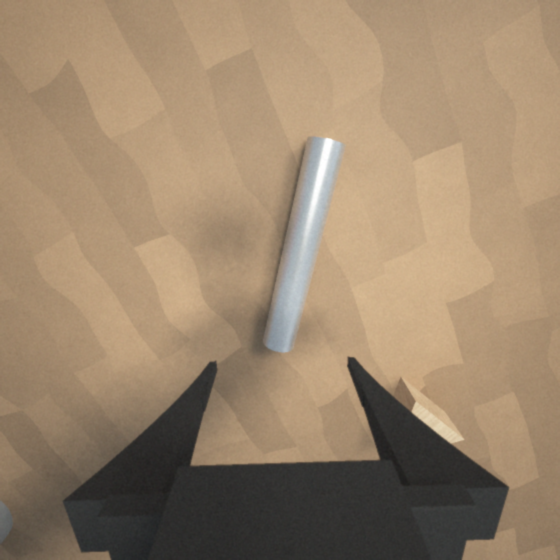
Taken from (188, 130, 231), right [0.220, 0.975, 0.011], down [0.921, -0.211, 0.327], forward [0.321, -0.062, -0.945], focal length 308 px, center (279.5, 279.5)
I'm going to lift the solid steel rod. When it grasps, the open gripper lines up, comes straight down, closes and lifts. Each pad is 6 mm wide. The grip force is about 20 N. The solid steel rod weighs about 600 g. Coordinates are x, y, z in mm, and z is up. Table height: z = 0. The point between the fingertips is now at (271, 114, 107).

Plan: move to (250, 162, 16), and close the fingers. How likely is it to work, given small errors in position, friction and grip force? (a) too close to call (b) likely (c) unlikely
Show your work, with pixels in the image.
Open fingertips: (297, 253) and (381, 250)
Their height above the table: 16 mm
Way in: a finger hits the solid steel rod at (297, 260).
Answer: c

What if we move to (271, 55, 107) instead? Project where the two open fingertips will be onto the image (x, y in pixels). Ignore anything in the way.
(97, 389) and (224, 385)

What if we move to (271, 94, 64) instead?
(198, 329) and (299, 326)
